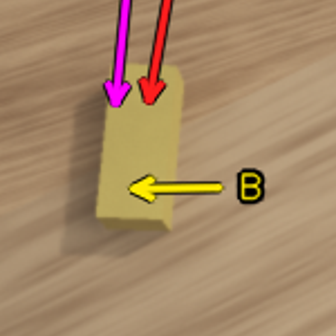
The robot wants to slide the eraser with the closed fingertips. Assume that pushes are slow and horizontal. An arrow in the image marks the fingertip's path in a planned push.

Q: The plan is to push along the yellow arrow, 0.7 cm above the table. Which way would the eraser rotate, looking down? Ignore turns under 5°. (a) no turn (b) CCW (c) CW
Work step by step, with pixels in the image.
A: The push goes from (219, 187) to (133, 188).
In the image, it goes mostly left.
The center of mass is at (141, 147).
The push's line passes below the center of mass.
Pushing left, below the center of mass, turns it clockwise.
Answer: c
